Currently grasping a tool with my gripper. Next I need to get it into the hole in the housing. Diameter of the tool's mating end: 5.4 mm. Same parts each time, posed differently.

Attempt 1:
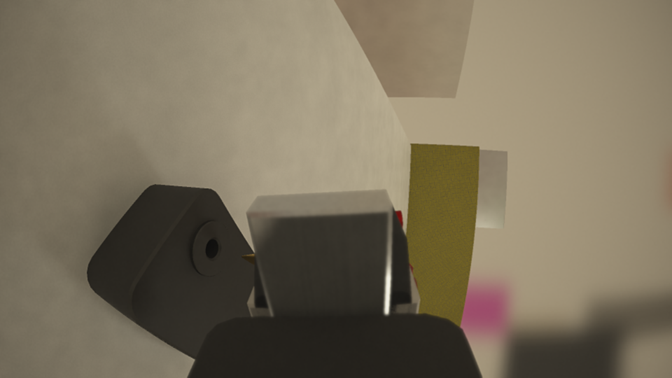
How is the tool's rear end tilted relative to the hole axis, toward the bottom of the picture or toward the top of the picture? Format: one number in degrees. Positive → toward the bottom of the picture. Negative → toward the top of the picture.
0

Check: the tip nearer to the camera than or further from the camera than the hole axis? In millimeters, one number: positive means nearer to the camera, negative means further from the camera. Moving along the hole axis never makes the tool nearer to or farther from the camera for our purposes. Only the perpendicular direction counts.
-8.1
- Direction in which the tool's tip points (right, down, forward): [-0.95, -0.06, 0.32]
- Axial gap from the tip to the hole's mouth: 7.8 mm

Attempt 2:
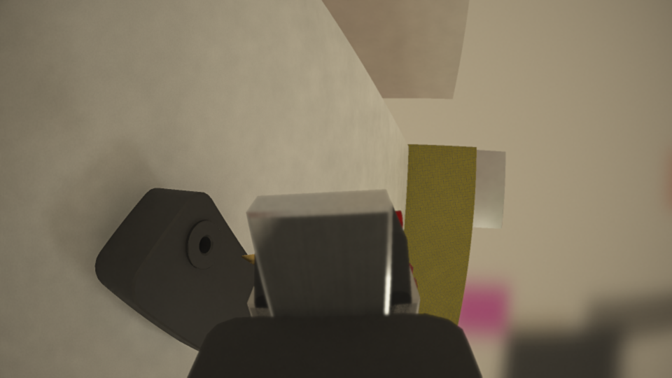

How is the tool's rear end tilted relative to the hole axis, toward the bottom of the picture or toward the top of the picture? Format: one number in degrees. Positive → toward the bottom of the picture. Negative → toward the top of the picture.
0

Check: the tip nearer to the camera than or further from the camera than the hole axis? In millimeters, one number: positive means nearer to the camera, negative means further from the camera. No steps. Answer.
1.5
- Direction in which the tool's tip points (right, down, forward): [-0.95, -0.06, 0.32]
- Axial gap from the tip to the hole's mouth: 20.9 mm

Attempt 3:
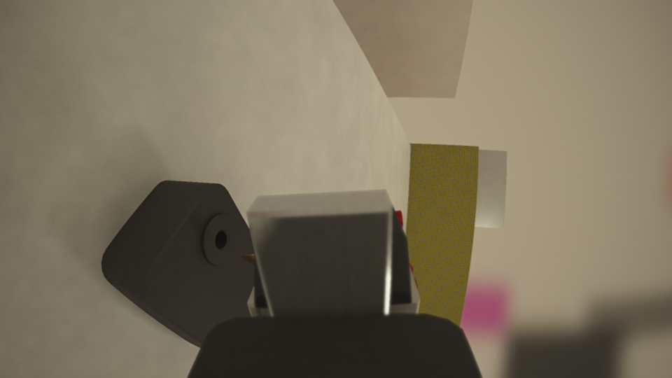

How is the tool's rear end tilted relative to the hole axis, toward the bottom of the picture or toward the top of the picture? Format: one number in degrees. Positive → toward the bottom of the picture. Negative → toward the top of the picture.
0
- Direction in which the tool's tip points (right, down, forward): [-0.95, -0.06, 0.32]
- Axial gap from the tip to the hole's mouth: 10.5 mm

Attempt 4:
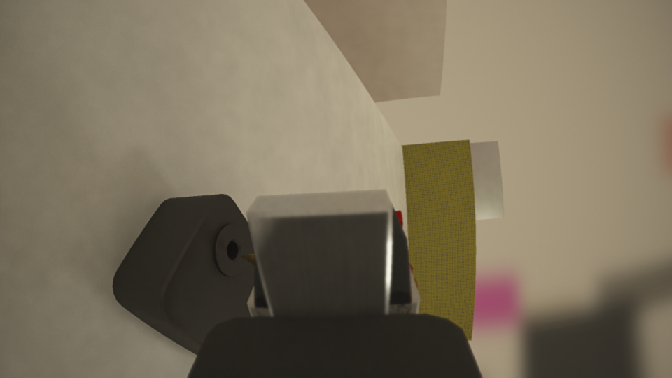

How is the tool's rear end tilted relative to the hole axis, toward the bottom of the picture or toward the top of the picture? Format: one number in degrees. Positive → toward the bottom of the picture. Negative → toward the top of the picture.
7

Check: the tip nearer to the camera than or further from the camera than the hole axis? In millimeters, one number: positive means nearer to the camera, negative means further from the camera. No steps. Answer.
1.2
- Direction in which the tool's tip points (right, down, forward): [-0.95, -0.06, 0.32]
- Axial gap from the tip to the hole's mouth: 5.0 mm
